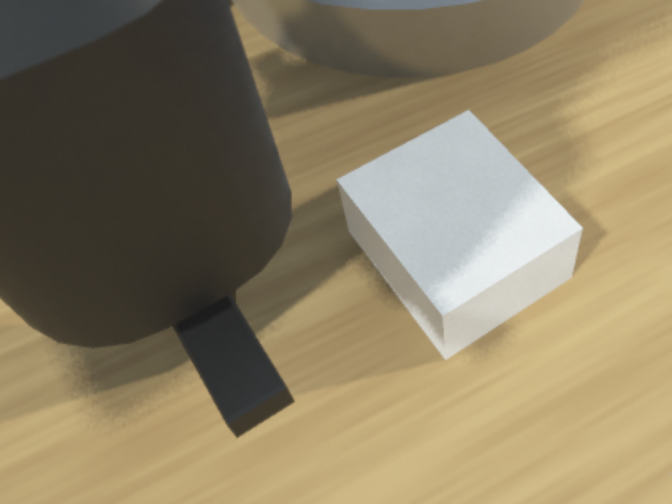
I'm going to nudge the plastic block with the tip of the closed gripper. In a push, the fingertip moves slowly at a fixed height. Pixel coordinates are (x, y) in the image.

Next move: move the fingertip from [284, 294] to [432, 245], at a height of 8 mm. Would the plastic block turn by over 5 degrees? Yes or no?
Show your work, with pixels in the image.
In the image, it goes mostly right.
The center of mass is at [457, 230]. Projected to the push's height, it's at [457, 237].
The push's line passes through the center of mass.
Pushing right, through the center of mass, slides it with almost no turn.
Answer: No
